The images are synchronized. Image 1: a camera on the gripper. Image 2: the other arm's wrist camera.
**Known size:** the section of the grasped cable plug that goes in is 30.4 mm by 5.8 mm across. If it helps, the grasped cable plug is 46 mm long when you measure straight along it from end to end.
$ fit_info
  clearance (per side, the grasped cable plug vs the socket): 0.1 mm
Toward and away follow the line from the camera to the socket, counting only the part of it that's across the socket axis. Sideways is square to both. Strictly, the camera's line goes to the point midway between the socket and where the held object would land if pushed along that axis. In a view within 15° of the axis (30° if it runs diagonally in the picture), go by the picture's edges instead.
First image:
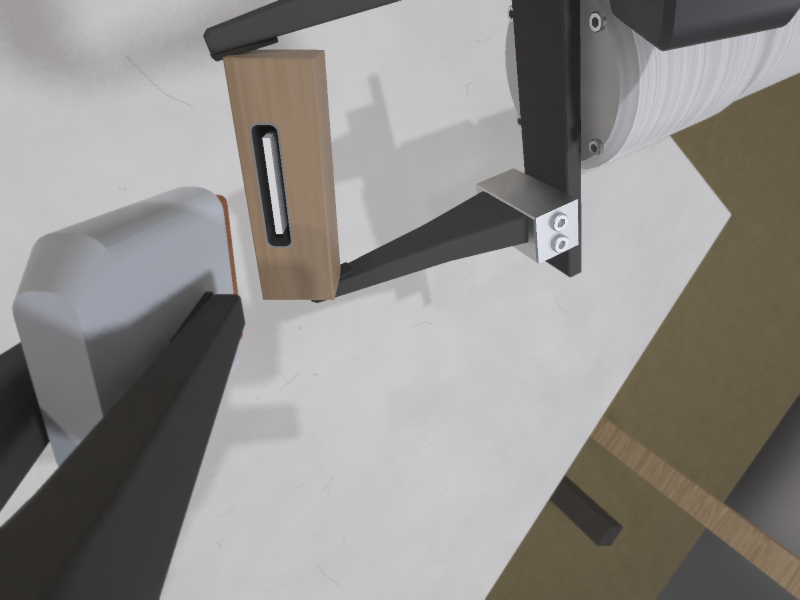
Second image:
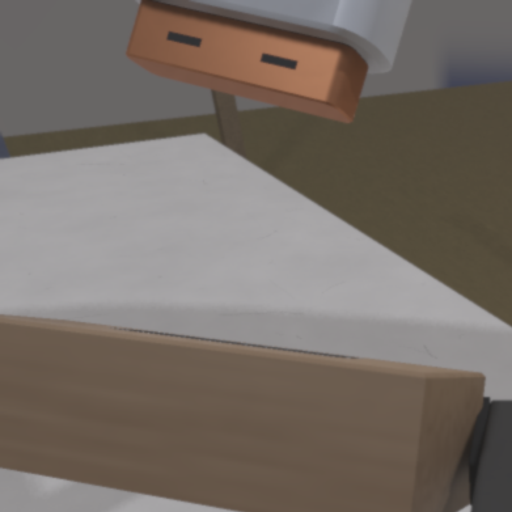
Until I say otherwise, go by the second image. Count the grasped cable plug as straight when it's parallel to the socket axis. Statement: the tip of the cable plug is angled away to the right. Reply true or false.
false

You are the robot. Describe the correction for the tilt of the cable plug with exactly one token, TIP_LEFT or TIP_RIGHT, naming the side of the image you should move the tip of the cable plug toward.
TIP_RIGHT

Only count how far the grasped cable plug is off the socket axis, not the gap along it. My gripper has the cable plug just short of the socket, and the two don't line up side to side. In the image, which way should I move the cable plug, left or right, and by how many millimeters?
Right, 2.4 mm

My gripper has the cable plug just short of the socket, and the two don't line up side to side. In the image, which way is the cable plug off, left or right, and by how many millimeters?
Left, 2.4 mm

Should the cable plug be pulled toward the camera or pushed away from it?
pulled

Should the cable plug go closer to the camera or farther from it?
Closer

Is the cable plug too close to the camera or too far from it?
Too far
